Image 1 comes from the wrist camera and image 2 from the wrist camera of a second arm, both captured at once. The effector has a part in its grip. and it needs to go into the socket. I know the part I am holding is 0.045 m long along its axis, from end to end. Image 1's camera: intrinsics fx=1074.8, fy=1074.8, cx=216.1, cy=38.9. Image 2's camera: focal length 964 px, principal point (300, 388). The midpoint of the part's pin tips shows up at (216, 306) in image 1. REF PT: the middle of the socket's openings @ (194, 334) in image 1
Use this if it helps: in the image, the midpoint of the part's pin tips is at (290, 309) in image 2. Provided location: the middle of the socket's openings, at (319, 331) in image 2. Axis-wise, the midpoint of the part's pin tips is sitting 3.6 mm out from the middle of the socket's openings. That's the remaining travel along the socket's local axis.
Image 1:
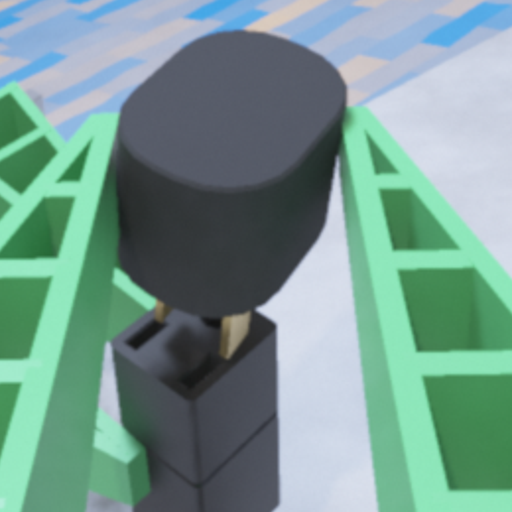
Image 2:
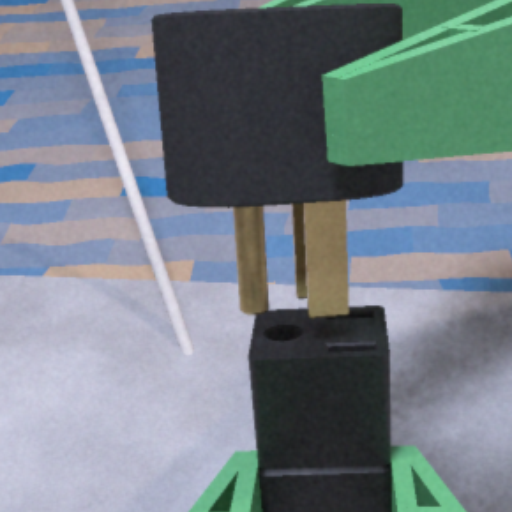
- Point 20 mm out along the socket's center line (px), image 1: (187, 243)
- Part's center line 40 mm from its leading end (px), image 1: (233, 128)
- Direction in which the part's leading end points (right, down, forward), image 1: [-0.06, 0.80, 0.59]
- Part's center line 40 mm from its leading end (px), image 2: (277, 48)
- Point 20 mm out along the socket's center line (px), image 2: (313, 212)
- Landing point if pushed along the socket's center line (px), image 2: (291, 329)
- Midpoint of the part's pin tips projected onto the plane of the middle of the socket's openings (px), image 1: (217, 322)
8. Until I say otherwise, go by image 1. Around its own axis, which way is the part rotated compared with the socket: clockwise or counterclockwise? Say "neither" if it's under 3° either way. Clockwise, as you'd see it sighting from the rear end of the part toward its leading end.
Counterclockwise
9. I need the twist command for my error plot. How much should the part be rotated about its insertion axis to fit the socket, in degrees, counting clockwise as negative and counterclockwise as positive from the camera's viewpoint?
-11°
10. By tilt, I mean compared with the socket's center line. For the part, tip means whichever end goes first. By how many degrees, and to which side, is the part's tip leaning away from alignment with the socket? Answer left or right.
5 degrees, left
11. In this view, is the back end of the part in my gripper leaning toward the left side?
No
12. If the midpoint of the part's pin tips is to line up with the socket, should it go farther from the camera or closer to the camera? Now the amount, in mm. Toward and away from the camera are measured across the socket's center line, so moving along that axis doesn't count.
Closer, 2.3 mm
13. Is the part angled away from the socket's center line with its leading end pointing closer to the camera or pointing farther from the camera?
Farther
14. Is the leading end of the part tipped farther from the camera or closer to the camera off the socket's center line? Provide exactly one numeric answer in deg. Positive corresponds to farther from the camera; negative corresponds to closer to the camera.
6
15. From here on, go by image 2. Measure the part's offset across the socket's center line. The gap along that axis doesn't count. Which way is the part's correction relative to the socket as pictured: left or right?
Right
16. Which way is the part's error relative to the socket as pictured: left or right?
Left
